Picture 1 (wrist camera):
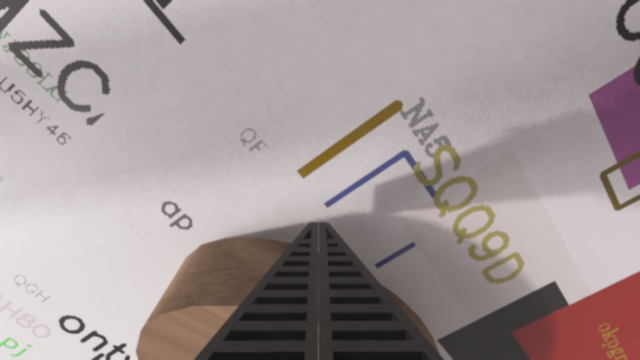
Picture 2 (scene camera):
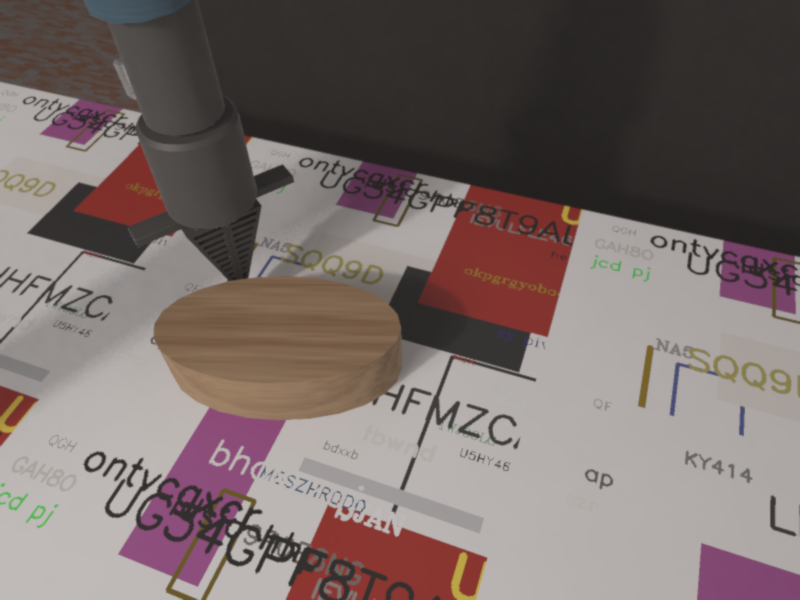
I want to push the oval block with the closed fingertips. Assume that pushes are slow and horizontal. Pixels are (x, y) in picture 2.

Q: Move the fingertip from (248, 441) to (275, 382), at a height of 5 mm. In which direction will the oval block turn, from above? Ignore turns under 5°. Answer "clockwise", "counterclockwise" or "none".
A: none
